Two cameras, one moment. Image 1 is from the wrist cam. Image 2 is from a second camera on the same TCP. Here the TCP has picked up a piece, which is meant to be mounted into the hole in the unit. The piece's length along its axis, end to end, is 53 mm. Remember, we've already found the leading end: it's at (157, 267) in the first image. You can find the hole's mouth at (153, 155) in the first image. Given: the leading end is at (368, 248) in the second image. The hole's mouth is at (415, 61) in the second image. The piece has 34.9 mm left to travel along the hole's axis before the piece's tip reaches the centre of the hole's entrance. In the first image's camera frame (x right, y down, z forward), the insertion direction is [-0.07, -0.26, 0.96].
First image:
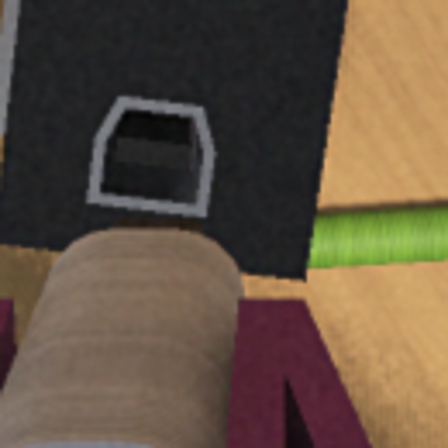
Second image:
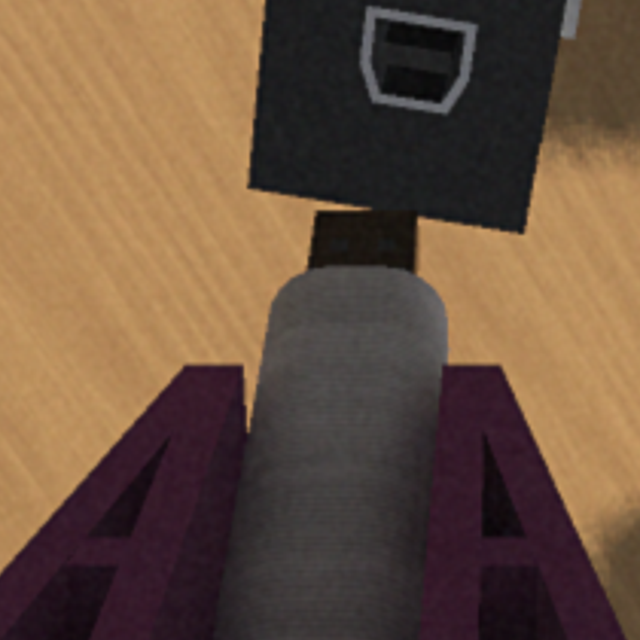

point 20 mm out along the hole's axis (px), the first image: (156, 214)
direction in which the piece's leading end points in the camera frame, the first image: [0.00, -0.25, 0.97]
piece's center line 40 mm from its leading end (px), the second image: (333, 573)
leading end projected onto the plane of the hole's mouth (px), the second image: (416, 62)
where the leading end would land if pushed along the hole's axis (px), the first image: (152, 155)
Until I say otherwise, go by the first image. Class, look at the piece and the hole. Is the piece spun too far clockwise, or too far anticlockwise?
anticlockwise
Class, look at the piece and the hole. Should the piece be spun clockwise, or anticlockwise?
clockwise
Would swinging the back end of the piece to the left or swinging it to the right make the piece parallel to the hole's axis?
right
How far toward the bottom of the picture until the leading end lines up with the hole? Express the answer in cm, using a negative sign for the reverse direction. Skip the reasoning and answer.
0.00
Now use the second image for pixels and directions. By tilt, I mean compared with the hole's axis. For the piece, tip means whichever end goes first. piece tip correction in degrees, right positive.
4
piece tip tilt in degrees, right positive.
-4
